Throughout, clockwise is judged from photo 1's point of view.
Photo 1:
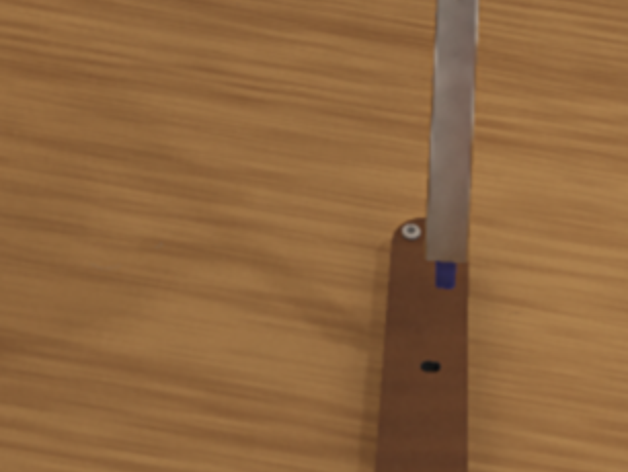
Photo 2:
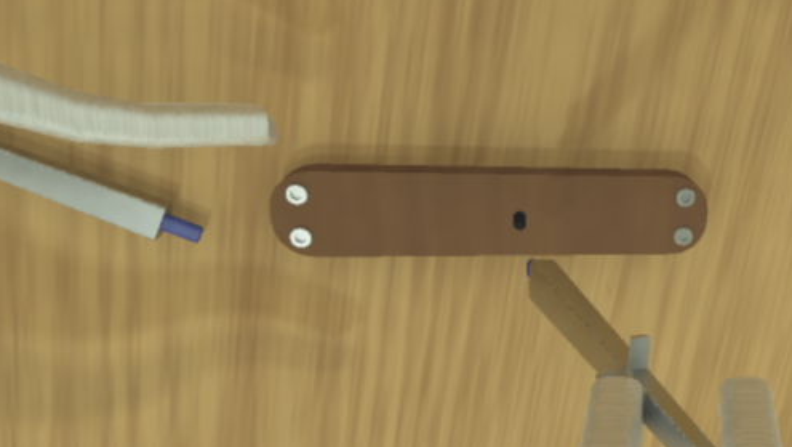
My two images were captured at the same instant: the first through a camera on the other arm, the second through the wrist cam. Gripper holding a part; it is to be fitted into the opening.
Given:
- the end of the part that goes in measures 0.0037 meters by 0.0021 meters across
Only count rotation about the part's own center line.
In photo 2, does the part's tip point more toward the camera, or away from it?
Away

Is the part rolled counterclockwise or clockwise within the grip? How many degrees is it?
6 deg clockwise
